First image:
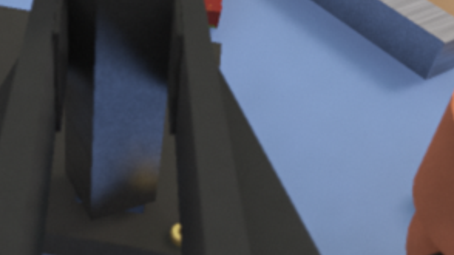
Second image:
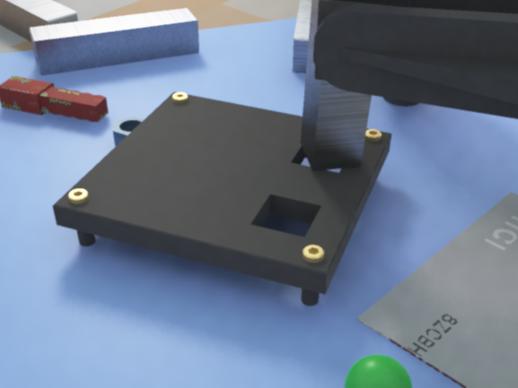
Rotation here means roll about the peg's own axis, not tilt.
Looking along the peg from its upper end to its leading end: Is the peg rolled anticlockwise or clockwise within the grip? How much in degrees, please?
Anticlockwise, 24.5 degrees
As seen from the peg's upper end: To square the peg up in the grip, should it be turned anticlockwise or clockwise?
Clockwise
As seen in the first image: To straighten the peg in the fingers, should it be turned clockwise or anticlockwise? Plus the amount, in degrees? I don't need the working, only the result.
Clockwise, 24.5 degrees
